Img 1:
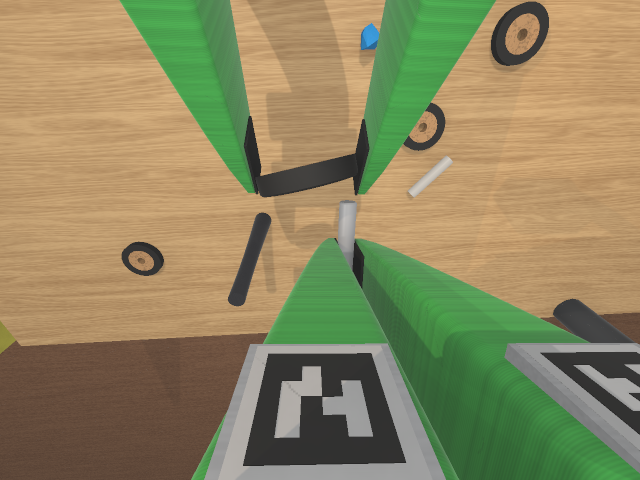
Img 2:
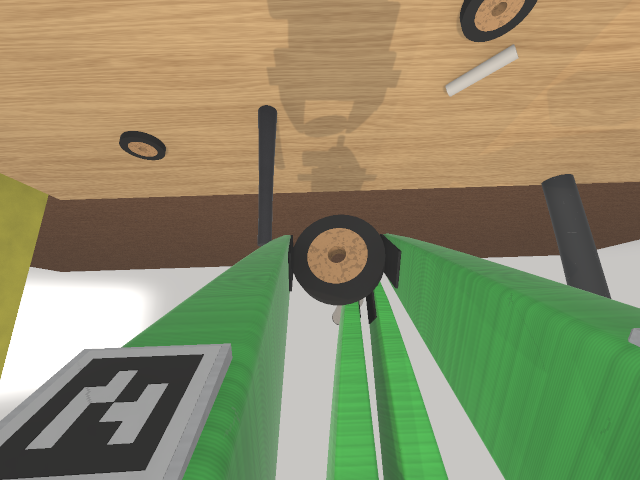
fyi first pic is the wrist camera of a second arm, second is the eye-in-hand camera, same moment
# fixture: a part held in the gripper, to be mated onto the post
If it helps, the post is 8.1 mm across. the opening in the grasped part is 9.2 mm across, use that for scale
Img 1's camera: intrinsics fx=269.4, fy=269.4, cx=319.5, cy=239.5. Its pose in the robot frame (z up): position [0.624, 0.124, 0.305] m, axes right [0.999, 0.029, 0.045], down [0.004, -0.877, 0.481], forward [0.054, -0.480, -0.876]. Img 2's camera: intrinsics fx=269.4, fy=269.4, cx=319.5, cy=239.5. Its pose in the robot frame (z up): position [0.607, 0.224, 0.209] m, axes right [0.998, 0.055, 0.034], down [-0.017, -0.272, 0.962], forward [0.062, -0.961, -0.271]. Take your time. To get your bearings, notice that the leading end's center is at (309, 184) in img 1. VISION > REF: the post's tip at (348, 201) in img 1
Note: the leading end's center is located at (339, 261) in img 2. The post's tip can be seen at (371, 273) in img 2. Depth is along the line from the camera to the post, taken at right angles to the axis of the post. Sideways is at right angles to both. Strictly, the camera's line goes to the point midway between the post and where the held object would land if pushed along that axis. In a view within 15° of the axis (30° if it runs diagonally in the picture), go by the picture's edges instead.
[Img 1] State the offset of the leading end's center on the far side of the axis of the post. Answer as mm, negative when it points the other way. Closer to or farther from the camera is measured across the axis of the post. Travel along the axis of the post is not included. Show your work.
Img 1: leading end at (309, 184), post at (348, 201)
Img 2: leading end at (339, 261), post at (371, 273)
Let g be the gap along the axis, d the offset away from img 1's camera, and s the offset to the right in img 1
s ≈ -18.4 mm
In img 1 it looks 7.0 mm out along the axis: 0.98 g + 0.2 d + 0.01 s = 7.0
In img 2 it looks -4.9 mm out along the axis: 0.38 g + 0.76 d + 0.53 s = -4.9
Solving: g = 6.7 mm, d = 3.0 mm
So: 3.0
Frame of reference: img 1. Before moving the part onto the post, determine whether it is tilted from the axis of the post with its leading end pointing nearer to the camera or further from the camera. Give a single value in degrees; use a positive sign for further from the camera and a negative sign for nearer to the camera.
-3
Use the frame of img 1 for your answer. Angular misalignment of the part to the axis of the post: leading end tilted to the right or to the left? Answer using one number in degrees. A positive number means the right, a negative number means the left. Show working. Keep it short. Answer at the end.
Leading end at (309, 184)
10 mm back along its center line: (304, 163)
If it were straight, that would be at (309, 162)
The difference has a component of 5.4 px to the left
At about 2.18 px/mm, that's 5.4 / 2.18 = 2.5 mm
Its rear end leans asin(2.5 / 10) = 14° that way, so its leading end points to the right
So: 14
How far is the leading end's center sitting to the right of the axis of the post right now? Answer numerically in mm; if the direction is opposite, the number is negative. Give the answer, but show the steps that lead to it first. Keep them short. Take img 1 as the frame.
Leading end at (309, 184), post at (348, 201)
Gap along the axis ≈ 6.8 mm
Pushed straight on, it lands at (309, 199)
Its miss has a component of 39.0 px to the left
Scale that way ≈ 2.12 px/mm
Offset = 39.0 / 2.12 = 18.4 mm
So: -18.4
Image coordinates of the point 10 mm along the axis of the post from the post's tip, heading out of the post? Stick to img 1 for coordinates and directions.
(349, 179)
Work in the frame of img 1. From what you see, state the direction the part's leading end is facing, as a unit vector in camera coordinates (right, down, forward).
[0.22, 0.93, 0.28]
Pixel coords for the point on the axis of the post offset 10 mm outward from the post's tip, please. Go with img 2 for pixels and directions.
(375, 266)
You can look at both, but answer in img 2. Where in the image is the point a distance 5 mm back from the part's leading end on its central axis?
(338, 257)
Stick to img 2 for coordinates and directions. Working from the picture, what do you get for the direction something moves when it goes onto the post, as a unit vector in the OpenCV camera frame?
[-0.05, 0.42, 0.91]
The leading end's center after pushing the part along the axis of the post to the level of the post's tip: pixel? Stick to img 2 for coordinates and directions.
(337, 265)
